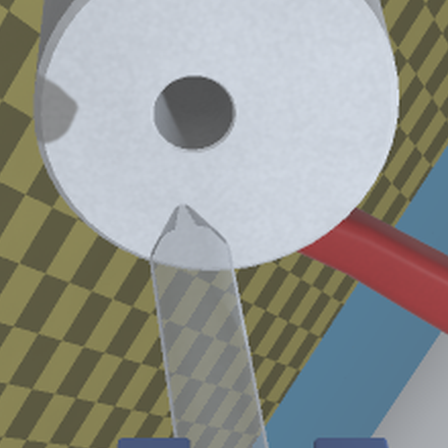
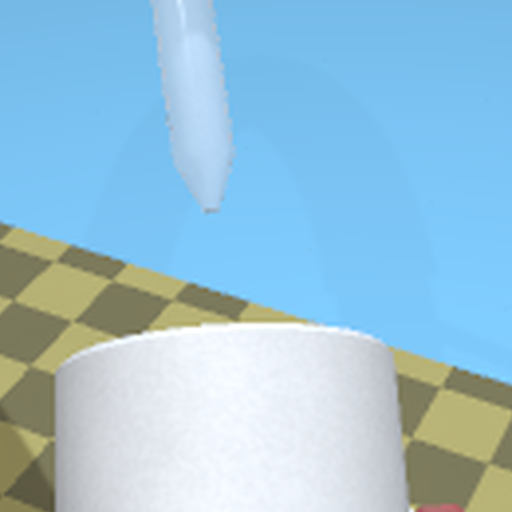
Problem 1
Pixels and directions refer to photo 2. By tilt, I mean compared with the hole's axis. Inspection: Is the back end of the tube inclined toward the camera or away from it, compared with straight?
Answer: The back end is inclined 7° toward the camera.
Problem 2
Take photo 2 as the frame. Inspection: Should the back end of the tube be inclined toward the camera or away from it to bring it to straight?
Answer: The back end should be inclined 7° away from the camera.
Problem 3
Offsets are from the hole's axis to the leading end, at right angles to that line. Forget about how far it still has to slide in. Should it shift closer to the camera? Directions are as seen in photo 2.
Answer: Yes
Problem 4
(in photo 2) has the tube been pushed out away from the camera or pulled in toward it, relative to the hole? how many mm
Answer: pushed out away from the camera, 1 mm
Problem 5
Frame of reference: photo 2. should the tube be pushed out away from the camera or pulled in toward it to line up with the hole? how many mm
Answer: pulled in toward the camera, 1 mm
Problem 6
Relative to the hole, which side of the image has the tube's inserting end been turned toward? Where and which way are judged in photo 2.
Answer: Right
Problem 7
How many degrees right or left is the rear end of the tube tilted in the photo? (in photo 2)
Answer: 5° left.
